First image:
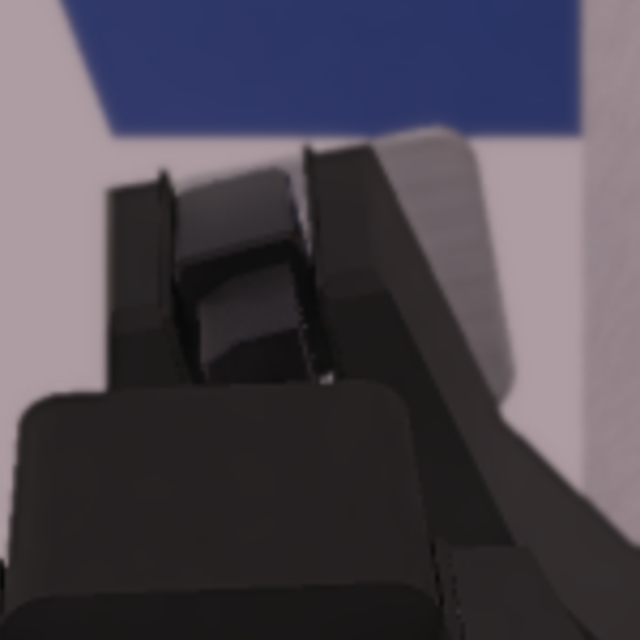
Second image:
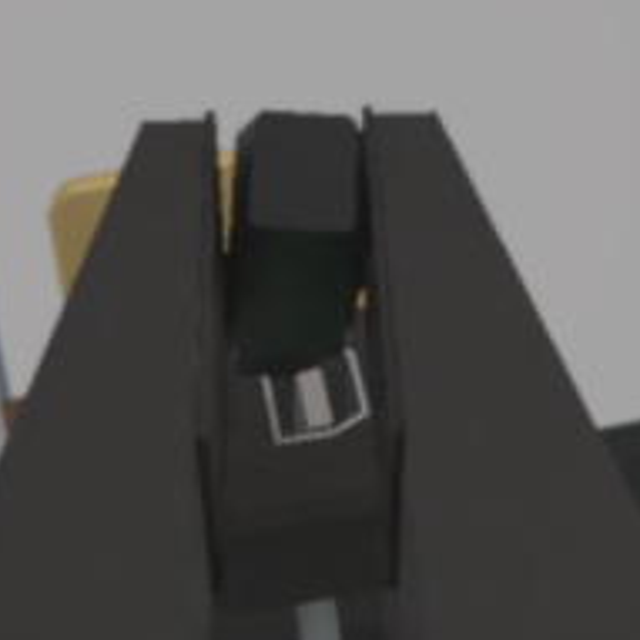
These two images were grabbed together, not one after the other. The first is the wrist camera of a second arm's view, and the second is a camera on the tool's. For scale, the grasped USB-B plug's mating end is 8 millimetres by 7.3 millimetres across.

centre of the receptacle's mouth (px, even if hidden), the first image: (221, 483)
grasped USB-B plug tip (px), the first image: (262, 387)
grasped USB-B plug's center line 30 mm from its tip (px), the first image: (245, 238)
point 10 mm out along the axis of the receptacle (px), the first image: (217, 395)
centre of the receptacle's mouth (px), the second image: (314, 390)
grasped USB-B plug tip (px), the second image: (279, 335)
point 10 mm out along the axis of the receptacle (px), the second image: (316, 334)
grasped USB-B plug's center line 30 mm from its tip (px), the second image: (301, 189)
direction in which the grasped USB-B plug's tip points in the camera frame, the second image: [-0.05, 0.45, 0.89]
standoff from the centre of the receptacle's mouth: 10.0 mm
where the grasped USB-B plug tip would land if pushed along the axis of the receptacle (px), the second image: (279, 391)
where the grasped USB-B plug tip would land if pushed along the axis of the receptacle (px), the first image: (269, 475)

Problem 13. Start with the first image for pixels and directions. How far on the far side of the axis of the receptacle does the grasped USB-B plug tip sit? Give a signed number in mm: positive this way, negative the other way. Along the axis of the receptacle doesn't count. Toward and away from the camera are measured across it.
-0.4

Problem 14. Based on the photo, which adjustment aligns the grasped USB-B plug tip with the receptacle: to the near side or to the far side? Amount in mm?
far side, 0.4 mm

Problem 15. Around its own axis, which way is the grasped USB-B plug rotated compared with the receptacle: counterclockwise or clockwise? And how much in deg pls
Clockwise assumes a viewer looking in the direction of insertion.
clockwise, 13°

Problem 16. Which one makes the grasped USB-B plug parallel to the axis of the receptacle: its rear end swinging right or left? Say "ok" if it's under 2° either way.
ok

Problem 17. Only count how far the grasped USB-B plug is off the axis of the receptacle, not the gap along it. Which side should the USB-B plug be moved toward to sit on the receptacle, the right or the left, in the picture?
left

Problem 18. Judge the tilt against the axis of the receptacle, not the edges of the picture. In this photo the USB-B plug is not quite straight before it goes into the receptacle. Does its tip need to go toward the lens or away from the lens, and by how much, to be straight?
Away from the lens, 11°

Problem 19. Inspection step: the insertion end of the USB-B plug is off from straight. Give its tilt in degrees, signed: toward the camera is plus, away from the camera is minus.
11°

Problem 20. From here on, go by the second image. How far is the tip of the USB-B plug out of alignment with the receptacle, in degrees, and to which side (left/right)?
3 degrees, left

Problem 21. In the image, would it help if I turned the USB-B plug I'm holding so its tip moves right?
Yes
